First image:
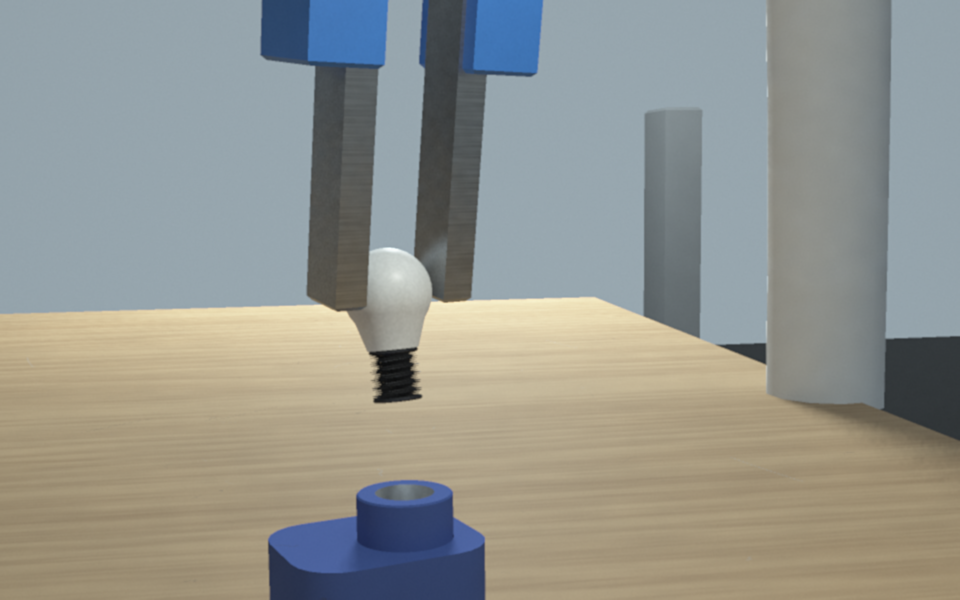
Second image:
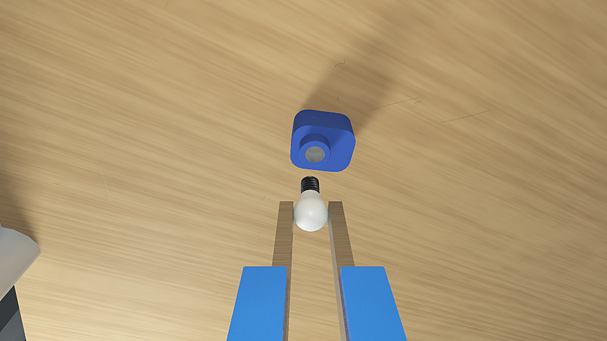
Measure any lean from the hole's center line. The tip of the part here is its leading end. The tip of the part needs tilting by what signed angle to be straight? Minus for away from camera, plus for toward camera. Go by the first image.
-8°

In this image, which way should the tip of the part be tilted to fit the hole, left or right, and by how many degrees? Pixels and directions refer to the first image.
Left, 5 degrees

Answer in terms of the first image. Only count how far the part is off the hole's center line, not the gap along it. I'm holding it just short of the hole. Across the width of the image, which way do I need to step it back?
To the right.

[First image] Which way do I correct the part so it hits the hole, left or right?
right

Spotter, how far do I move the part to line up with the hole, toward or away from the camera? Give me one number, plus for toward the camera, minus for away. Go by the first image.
+9 mm
